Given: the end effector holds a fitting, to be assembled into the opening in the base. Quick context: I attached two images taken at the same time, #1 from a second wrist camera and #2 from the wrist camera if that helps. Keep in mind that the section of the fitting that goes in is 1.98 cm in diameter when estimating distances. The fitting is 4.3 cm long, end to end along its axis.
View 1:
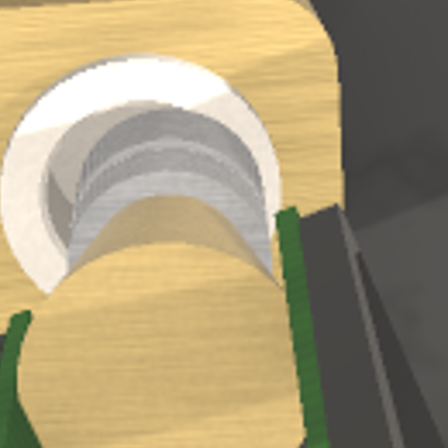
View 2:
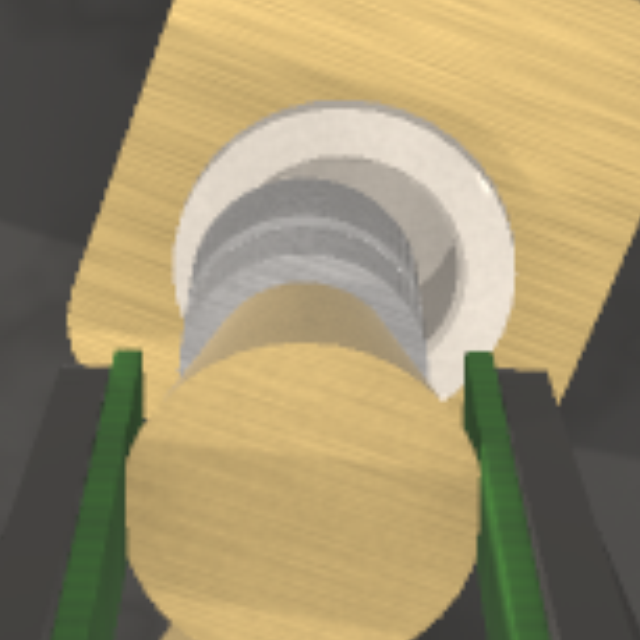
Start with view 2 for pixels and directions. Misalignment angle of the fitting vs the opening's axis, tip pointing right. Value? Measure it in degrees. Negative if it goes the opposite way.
-4

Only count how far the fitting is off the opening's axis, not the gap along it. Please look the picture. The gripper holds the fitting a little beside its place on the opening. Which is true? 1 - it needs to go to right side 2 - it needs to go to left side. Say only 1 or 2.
1

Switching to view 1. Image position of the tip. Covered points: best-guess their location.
(170, 193)

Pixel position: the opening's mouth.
(140, 196)

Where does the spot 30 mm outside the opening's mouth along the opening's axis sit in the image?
(153, 309)

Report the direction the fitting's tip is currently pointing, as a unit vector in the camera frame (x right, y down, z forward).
[0.00, -0.30, 0.95]

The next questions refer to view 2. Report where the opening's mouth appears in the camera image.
(343, 272)

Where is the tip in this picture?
(304, 280)

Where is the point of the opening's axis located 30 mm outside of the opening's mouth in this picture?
(323, 417)

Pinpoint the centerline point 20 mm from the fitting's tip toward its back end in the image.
(303, 374)

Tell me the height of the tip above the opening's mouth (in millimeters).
2.6

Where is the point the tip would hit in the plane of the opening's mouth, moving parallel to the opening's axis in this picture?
(306, 269)

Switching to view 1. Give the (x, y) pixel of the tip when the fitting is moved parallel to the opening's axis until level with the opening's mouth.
(169, 185)

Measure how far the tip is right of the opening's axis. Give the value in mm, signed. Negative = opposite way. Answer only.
3.2

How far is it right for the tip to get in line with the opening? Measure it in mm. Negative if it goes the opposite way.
-3.2
